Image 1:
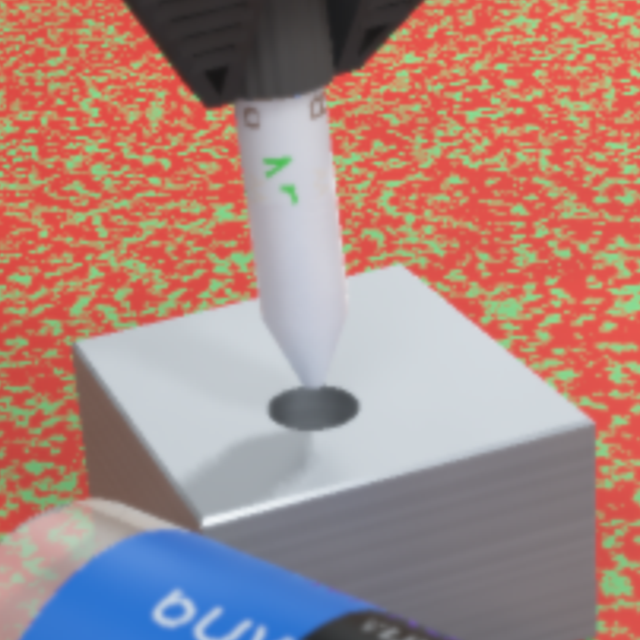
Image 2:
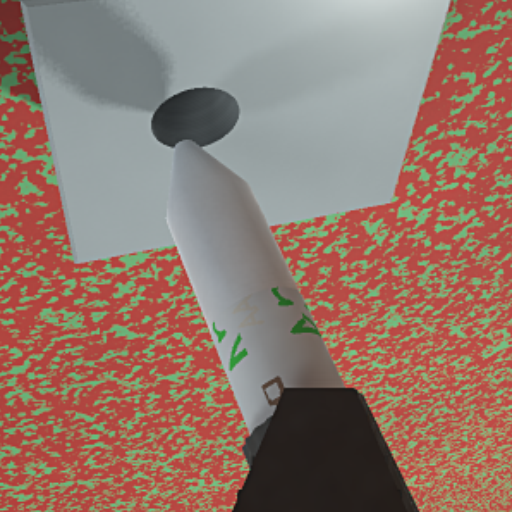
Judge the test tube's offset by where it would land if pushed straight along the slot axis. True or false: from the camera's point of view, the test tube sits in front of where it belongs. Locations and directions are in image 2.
True
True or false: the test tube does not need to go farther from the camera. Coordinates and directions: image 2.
False
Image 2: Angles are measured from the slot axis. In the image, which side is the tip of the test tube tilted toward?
Left
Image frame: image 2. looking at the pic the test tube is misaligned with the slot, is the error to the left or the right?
to the left
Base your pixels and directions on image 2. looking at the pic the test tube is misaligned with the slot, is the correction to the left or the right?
to the right
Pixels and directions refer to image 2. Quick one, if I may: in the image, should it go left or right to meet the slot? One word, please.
right
